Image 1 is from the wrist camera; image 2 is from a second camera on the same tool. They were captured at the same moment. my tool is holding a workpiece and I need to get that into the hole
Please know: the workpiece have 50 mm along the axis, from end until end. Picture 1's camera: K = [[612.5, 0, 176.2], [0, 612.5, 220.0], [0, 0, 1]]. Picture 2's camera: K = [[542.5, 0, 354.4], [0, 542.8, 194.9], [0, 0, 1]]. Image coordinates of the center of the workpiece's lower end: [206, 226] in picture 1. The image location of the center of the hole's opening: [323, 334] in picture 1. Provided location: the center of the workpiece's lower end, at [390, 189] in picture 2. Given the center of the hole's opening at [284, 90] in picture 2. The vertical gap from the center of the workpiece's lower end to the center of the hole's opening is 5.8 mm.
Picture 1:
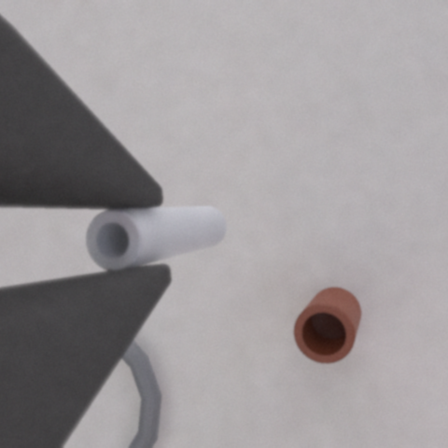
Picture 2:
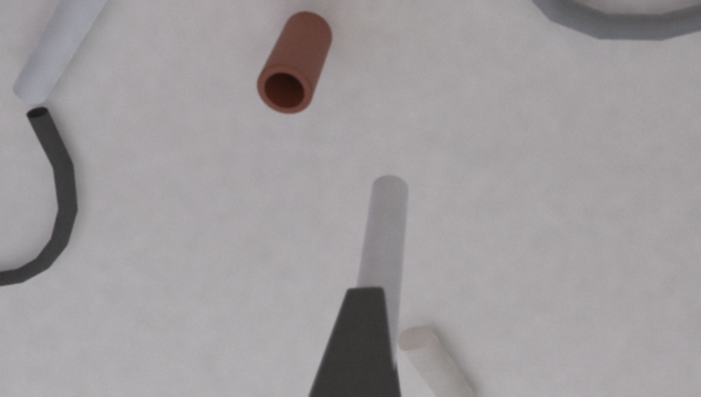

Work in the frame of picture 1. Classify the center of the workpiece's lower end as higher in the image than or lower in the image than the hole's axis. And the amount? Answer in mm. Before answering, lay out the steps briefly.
Leading end at [206, 226], hole at [323, 334]
Gap along the axis ≈ 5.8 mm
Pushed straight in, it lands at [213, 225]
Its miss has a component of 103.5 px up in the image
Scale that way ≈ 4.3 px/mm
Offset = 103.5 / 4.3 = 24.1 mm
Answer: 24.1 mm higher

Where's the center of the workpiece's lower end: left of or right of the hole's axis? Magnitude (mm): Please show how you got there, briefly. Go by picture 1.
Leading end at [206, 226], hole at [323, 334]
Gap along the axis ≈ 5.8 mm
Pushed straight in, it lands at [213, 225]
Its miss has a component of 110.6 px left
Scale that way ≈ 4.28 px/mm
Offset = 110.6 / 4.28 = 25.8 mm
Answer: 25.8 mm left

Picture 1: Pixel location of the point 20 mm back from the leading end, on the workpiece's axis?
[177, 231]

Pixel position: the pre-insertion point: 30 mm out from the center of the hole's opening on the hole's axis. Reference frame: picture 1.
[306, 367]

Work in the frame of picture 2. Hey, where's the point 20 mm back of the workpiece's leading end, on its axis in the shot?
[383, 247]

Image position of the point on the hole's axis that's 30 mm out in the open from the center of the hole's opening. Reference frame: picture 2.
[250, 170]

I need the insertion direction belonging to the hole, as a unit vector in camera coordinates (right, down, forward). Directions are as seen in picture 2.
[0.13, -0.66, 0.74]

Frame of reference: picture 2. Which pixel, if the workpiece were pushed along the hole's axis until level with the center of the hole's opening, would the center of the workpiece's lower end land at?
[391, 175]

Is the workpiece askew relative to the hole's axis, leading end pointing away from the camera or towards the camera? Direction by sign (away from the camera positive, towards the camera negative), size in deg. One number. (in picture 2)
0

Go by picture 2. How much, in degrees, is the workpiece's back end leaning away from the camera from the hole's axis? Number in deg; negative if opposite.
0
